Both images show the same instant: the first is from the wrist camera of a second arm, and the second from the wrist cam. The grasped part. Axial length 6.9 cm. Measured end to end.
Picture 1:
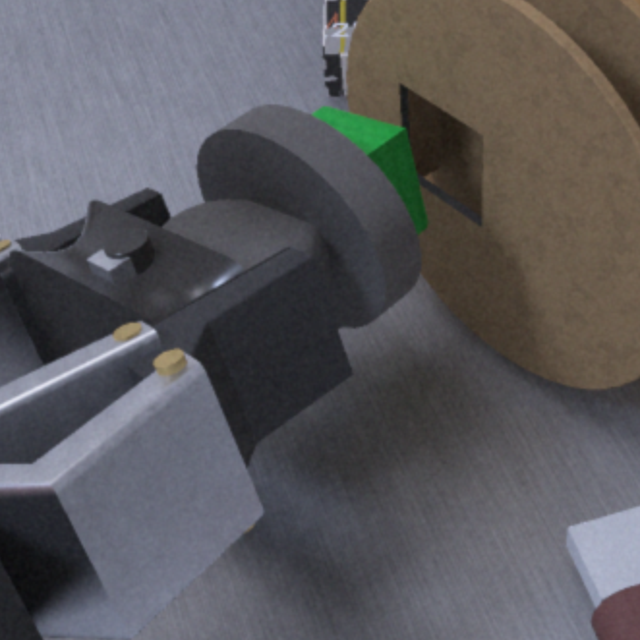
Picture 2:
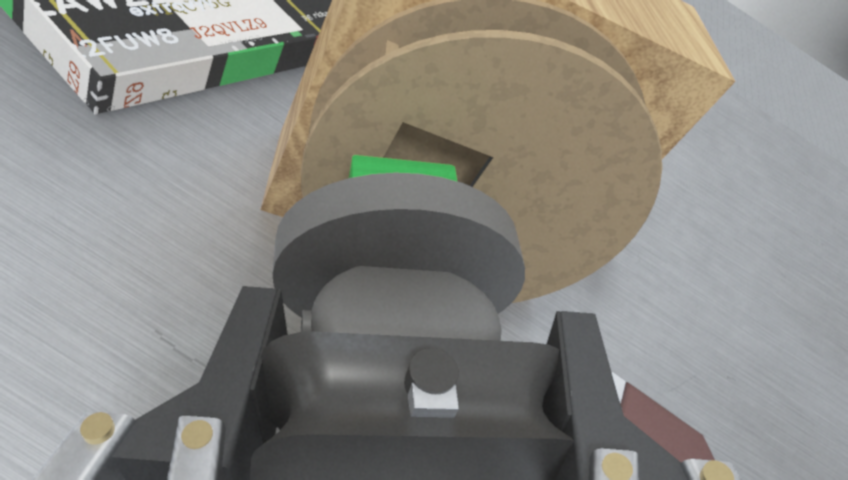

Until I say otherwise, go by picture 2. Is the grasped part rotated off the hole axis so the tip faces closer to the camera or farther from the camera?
Closer
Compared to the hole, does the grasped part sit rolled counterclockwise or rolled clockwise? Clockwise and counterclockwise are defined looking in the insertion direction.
Counterclockwise
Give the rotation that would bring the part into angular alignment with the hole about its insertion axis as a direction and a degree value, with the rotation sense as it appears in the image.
clockwise 13 deg
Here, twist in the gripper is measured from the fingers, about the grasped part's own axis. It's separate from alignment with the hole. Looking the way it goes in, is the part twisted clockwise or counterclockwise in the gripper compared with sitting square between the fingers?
It's twisted clockwise in the gripper.
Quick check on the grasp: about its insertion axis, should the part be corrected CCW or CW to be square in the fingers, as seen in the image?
CCW
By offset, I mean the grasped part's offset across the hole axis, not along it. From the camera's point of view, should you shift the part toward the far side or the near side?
The far side
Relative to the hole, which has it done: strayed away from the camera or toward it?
toward
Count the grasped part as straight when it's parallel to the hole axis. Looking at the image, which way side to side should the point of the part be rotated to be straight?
Right
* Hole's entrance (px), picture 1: (441, 155)
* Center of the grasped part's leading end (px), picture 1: (378, 164)
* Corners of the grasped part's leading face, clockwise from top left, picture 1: (329, 106), (405, 128), (428, 221), (354, 196)
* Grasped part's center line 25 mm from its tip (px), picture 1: (290, 227)
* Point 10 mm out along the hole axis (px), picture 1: (404, 177)
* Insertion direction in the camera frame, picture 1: [0.74, -0.49, 0.46]
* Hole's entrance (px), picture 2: (427, 175)
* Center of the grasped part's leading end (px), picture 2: (394, 194)
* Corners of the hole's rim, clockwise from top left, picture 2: (402, 121), (493, 157), (448, 221), (364, 191)
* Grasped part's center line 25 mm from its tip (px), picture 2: (401, 277)
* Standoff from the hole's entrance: 10.1 mm
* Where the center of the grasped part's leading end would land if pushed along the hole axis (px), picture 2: (396, 167)
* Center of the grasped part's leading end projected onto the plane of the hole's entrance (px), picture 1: (415, 142)
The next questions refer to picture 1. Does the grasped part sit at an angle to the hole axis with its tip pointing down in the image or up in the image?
Up
